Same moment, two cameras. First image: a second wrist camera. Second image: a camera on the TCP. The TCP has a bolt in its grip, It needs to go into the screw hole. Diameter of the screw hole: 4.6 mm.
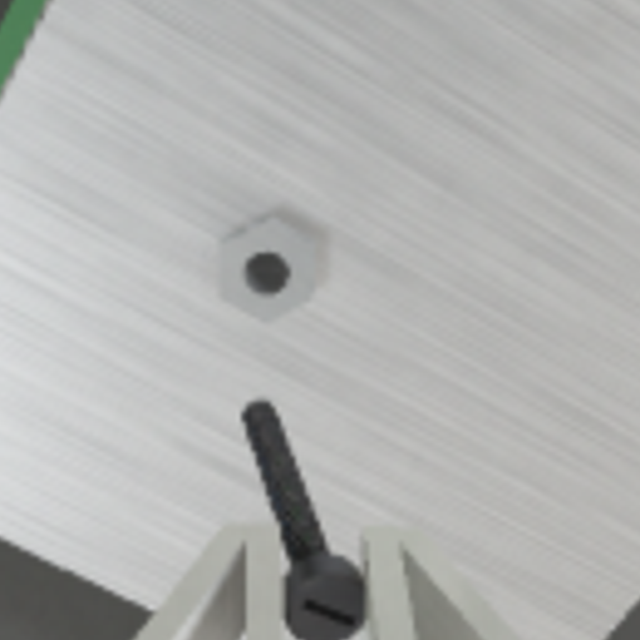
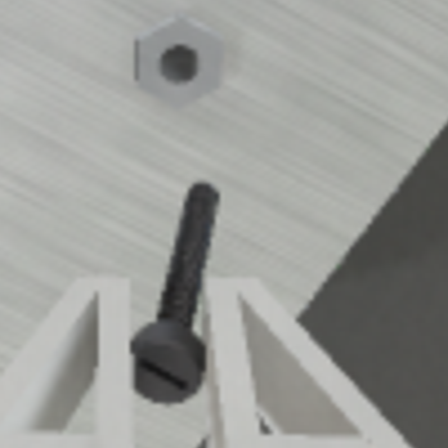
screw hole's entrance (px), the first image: (266, 273)
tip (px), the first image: (259, 414)
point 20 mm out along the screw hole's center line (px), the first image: (267, 361)
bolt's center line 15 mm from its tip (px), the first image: (293, 512)
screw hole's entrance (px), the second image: (179, 64)
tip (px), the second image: (203, 194)
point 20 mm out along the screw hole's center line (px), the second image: (189, 145)
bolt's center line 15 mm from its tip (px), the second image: (183, 283)
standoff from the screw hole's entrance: 30 mm
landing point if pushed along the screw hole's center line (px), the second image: (186, 64)
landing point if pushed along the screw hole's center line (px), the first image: (259, 273)
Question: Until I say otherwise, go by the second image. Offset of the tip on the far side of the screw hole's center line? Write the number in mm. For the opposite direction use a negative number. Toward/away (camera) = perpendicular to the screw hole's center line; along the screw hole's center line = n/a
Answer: 0
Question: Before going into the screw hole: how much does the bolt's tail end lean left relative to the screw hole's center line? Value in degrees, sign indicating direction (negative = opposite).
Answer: 9
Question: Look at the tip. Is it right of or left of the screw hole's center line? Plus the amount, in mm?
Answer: 1 mm right
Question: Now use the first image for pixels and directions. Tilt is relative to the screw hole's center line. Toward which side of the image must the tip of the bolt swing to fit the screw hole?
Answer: Right
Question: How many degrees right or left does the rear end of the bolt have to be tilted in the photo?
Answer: 9° left.
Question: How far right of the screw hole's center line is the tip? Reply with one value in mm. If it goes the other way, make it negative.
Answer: -1
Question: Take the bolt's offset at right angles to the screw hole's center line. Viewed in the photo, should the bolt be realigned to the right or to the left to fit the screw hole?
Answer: Right
